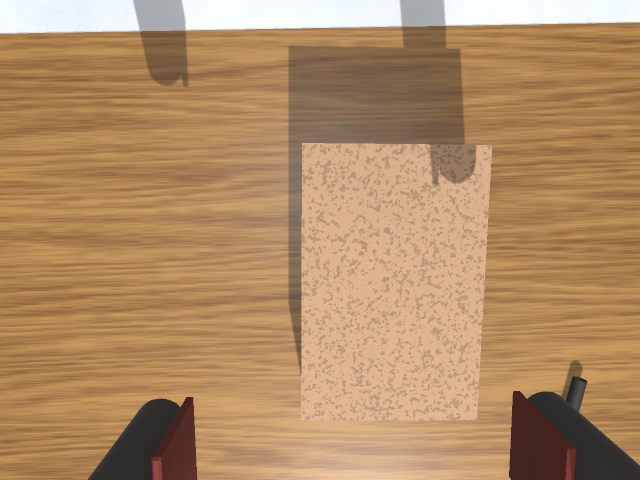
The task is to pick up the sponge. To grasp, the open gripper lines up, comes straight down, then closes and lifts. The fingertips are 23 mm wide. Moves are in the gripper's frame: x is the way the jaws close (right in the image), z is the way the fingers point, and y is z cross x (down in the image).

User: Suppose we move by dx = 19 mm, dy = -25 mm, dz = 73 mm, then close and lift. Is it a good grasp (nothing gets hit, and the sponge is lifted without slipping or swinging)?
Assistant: Yes.

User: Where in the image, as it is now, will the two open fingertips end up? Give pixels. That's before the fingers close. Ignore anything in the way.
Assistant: (285, 279) and (483, 276)

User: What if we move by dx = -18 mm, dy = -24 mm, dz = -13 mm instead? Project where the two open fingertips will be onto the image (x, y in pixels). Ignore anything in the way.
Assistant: (94, 372) and (460, 365)
